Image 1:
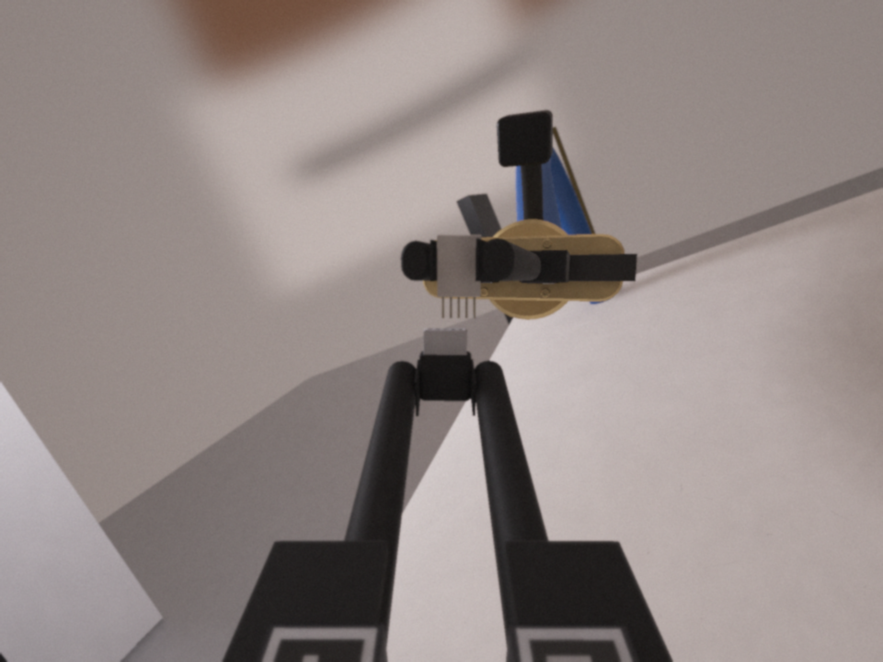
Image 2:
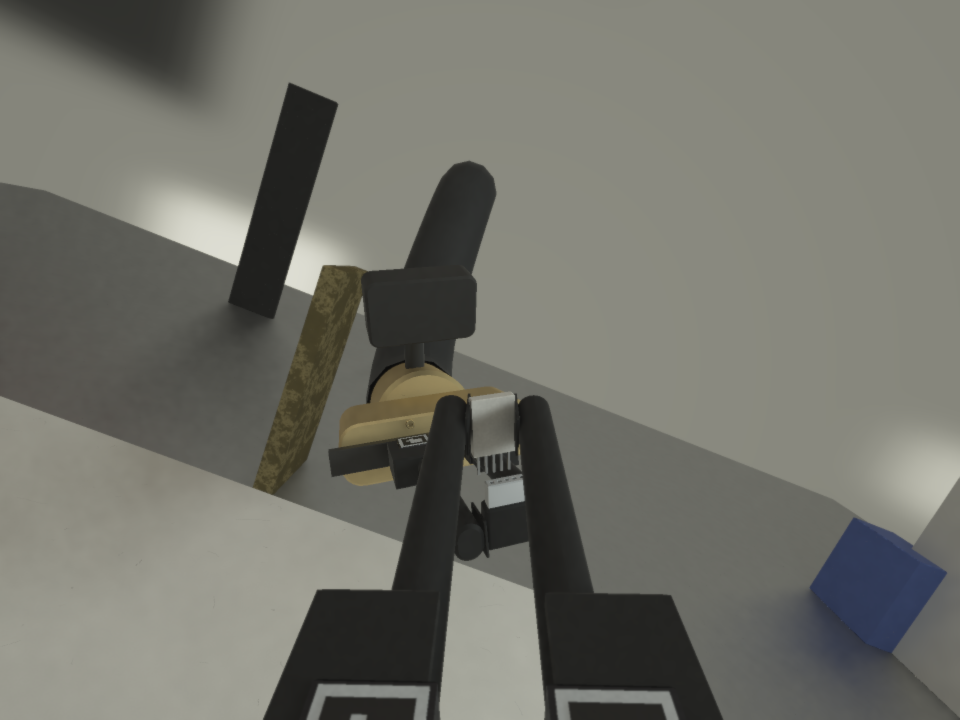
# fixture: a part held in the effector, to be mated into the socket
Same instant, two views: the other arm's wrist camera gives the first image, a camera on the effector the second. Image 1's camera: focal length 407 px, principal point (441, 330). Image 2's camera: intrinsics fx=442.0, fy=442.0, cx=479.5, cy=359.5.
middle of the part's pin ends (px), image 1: (458, 318)
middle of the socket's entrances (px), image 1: (445, 329)
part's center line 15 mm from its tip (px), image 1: (458, 271)
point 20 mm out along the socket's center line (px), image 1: (445, 267)
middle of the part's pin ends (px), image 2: (494, 471)
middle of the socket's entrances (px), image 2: (506, 479)
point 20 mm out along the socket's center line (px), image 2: (505, 424)
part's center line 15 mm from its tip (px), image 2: (492, 429)
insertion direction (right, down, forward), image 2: [0.04, 0.95, 0.31]
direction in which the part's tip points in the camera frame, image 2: [0.04, 0.95, 0.31]
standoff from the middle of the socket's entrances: 3.8 mm
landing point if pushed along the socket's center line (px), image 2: (494, 481)
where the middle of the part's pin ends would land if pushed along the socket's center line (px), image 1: (458, 329)
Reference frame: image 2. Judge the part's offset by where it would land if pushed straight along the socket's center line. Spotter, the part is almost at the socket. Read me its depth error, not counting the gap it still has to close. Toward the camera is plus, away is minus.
+1.3 mm
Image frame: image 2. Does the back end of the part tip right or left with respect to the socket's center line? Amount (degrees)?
0°
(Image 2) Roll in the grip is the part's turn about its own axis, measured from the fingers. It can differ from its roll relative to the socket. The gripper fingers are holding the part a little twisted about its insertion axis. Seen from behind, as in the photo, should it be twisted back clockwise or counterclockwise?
Clockwise
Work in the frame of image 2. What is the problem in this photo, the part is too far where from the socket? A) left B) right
A
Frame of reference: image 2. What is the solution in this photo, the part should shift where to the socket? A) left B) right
B
